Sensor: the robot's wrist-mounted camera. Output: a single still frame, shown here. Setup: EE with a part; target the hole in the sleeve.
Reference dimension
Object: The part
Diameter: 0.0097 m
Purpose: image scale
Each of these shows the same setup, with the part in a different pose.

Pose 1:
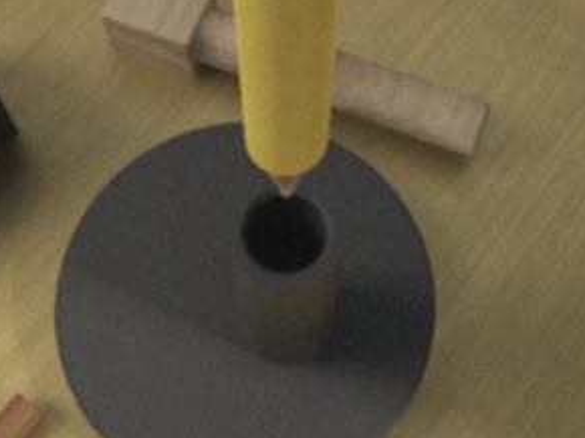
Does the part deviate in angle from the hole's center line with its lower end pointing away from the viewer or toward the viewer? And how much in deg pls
0°
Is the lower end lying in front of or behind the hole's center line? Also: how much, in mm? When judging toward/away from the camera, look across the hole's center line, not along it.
0.0 mm
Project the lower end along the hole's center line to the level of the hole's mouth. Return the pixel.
(286, 231)

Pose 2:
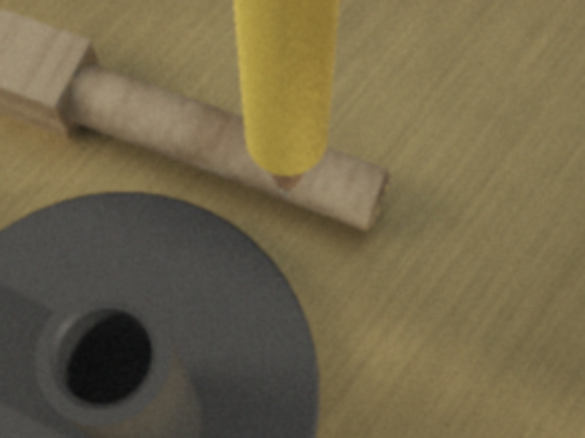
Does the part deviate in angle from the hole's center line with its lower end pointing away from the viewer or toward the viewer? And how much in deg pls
0°
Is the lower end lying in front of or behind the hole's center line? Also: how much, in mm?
behind, 12.9 mm
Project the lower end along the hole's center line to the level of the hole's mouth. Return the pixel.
(286, 202)

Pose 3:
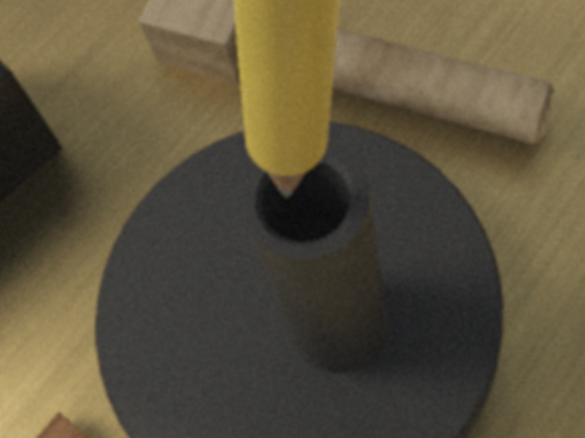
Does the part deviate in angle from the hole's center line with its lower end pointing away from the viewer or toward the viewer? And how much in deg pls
away, 6°
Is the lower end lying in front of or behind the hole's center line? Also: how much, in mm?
behind, 0.7 mm
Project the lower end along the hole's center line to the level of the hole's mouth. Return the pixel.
(287, 197)

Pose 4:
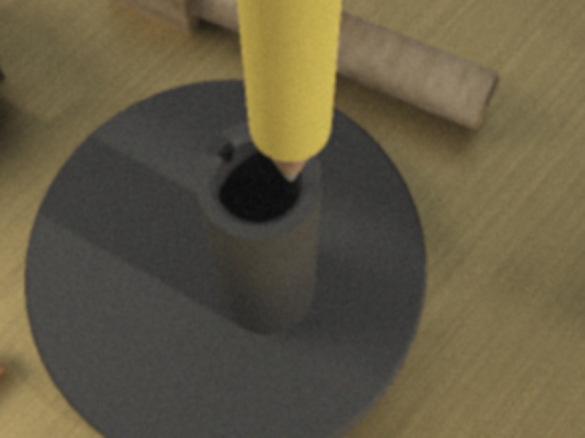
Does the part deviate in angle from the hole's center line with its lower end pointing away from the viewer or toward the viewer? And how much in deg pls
away, 2°
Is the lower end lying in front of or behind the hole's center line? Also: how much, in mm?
in front, 0.8 mm
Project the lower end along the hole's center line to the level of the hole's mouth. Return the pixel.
(290, 182)

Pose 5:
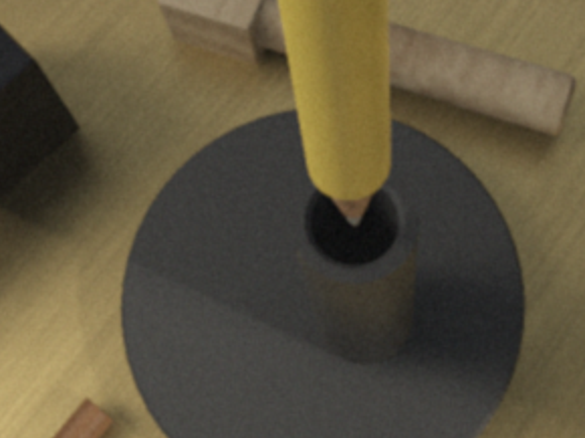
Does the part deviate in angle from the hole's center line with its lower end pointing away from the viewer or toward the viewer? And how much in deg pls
toward, 3°
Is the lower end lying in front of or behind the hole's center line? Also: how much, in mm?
in front, 1.5 mm
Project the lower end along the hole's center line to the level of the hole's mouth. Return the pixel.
(355, 230)

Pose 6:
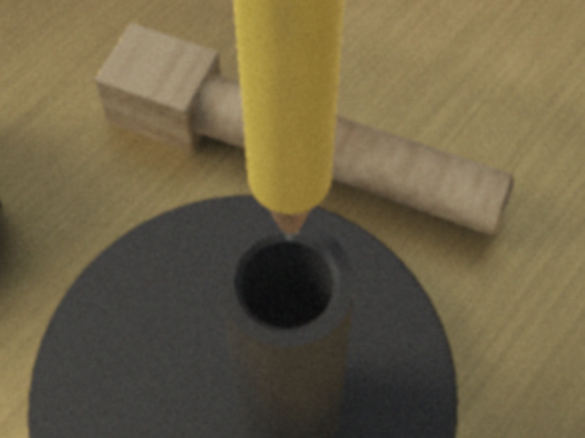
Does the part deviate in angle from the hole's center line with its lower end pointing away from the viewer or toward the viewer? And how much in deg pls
away, 4°
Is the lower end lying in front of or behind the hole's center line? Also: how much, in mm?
behind, 5.5 mm
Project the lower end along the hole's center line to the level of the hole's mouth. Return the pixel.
(290, 243)

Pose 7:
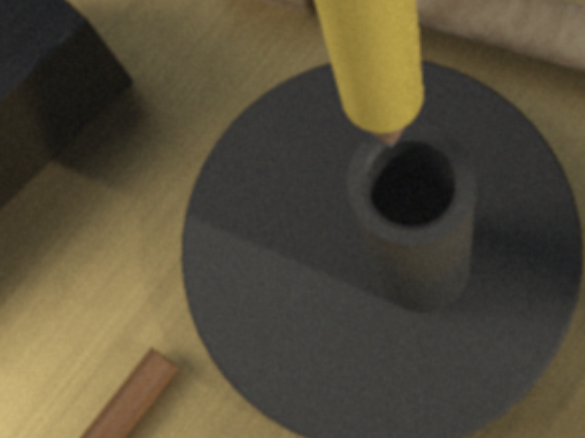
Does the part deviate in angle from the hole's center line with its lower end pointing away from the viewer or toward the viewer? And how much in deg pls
0°
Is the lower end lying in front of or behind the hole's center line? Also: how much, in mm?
behind, 5.0 mm
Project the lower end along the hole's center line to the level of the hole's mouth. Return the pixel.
(391, 149)

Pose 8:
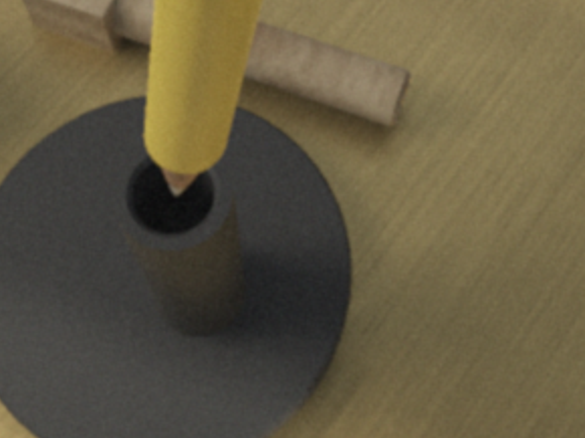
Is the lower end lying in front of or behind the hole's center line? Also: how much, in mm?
in front, 4.7 mm
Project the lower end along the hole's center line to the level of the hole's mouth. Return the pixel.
(184, 220)
